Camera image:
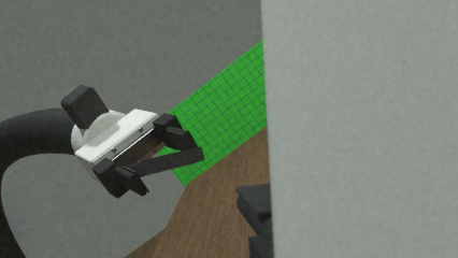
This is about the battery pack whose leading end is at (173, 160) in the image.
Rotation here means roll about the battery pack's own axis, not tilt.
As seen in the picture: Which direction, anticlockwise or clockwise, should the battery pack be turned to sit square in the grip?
anticlockwise
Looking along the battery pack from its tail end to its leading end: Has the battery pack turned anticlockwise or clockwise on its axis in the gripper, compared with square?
anticlockwise
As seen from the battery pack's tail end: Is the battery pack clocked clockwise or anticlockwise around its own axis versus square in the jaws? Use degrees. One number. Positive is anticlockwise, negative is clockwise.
25.0
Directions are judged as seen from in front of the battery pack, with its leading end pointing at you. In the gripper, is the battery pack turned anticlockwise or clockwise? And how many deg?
clockwise, 25.0 degrees
